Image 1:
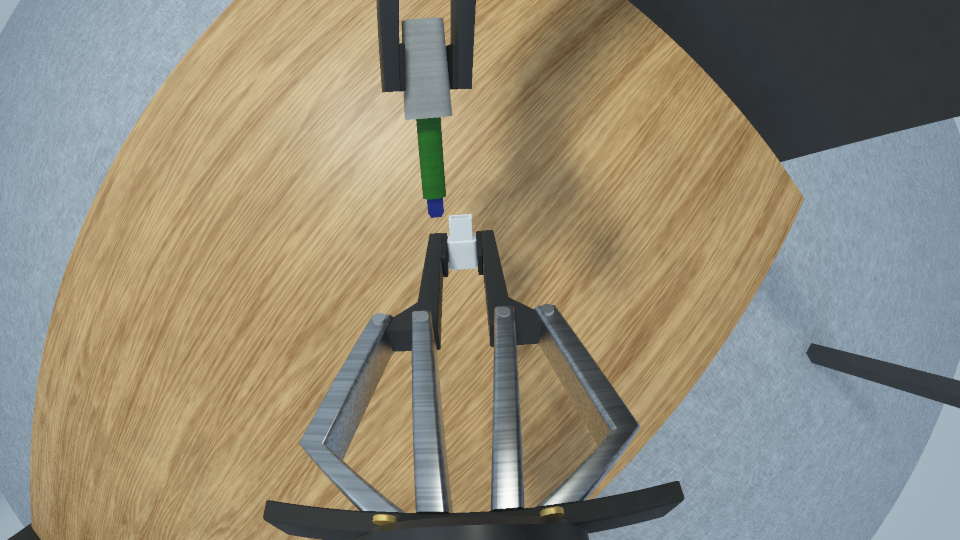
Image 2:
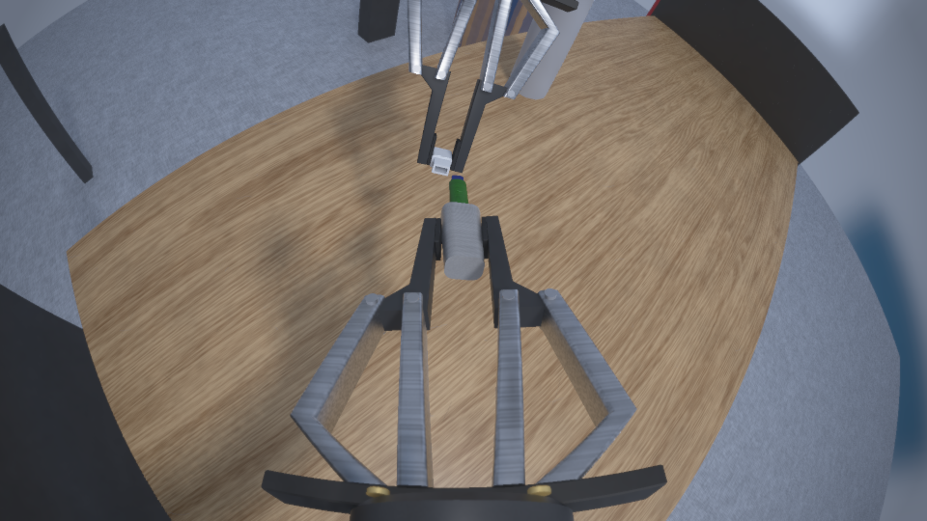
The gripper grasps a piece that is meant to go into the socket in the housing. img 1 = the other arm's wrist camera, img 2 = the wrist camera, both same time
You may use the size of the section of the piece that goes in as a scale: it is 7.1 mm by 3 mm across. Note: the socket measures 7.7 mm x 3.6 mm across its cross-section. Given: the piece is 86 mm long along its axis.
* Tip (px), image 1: [436, 216]
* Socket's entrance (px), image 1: [460, 217]
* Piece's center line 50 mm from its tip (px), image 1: [427, 104]
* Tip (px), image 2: [457, 176]
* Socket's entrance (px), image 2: [440, 169]
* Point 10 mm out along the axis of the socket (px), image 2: [440, 177]
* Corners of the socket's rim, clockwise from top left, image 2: [435, 165], [447, 168], [446, 173], [434, 171]
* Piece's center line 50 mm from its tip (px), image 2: [460, 221]
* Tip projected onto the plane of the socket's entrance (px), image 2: [457, 176]
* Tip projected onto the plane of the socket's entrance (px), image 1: [436, 217]
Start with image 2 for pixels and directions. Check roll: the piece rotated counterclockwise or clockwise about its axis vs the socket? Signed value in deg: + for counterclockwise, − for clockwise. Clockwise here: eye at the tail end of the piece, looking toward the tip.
7
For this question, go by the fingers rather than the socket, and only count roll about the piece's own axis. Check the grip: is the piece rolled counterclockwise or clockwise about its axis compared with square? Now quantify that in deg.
Clockwise, 11°
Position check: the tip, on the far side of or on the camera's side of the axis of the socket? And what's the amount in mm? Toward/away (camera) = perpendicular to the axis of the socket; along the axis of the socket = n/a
Far side, 5.0 mm
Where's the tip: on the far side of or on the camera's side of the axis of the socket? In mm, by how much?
Far side, 5.0 mm
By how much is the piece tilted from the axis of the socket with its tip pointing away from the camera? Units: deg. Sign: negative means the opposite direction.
0
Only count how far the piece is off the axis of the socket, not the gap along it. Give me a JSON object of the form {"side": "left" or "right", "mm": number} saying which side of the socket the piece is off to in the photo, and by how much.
{"side": "right", "mm": 9.7}
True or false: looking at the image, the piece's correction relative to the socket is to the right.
False
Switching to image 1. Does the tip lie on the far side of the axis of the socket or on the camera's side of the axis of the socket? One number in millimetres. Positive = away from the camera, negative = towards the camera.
2.6
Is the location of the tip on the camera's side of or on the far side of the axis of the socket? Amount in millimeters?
Far side, 2.6 mm
